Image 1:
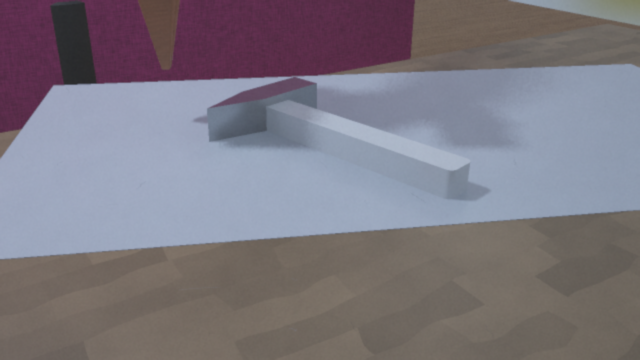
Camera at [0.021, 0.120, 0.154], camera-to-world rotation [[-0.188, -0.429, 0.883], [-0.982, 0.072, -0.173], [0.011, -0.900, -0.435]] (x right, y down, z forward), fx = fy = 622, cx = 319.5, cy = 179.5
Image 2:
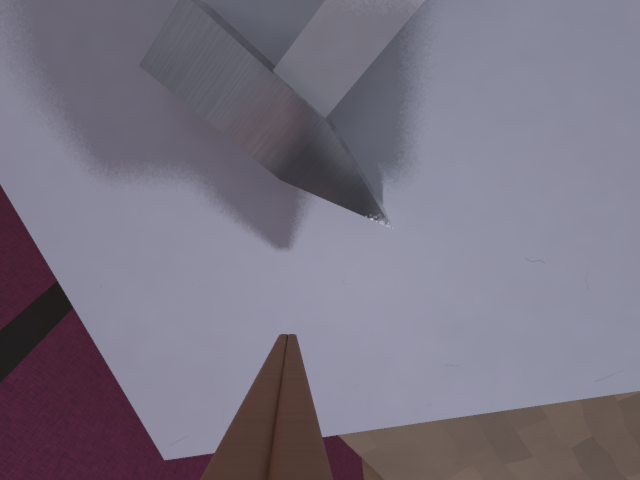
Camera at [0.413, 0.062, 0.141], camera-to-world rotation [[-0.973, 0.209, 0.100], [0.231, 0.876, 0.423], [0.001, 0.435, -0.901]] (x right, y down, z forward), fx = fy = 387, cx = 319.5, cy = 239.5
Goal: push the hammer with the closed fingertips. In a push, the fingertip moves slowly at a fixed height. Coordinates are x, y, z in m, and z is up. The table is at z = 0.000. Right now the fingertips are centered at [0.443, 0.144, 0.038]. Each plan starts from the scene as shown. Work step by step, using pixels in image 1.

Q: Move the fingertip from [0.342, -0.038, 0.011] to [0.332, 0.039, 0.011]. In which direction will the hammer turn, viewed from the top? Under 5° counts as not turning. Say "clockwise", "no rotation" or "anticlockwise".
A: Center of mass: [277, 109]
Path: [476, 146] to [355, 161]
Looking along the push, its line passes 0.097 m left of the center of mass.
Pushing on the left turns it clockwise.
Answer: clockwise

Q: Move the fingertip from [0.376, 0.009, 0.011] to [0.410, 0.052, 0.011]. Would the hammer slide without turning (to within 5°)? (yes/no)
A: Center of mass: [277, 109]
Path: [384, 130] to [308, 116]
Looking along the push, its line passes 0.001 m left of the center of mass.
The fingertip meets that side 74° from head-on, so it slides along it, and the force ends up left of the center of mass.
That turns it clockwise.
Answer: no

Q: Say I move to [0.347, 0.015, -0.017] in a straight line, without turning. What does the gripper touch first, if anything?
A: Path of the gripper's tip: [166, 68] to [385, 191]
Height above the table: 0.038 m to -0.017 m
After 0.048 m, a finger hits the hammer at [226, 101].
Answer: The hammer

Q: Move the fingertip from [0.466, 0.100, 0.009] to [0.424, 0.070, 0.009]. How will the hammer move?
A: Center of mass: [277, 109]
Path: [231, 96] to [279, 113]
The line of the push goes through the center of mass.
That leaves almost no lever to turn it.
Answer: It slides along with almost no turn.

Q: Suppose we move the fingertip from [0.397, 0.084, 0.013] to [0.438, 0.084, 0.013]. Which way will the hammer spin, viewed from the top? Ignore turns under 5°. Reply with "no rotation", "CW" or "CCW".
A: Center of mass: [277, 109]
Path: [262, 122] to [257, 102]
Looking along the push, its line passes 0.013 m left of the center of mass.
Pushing on the left turns it clockwise.
Answer: CW
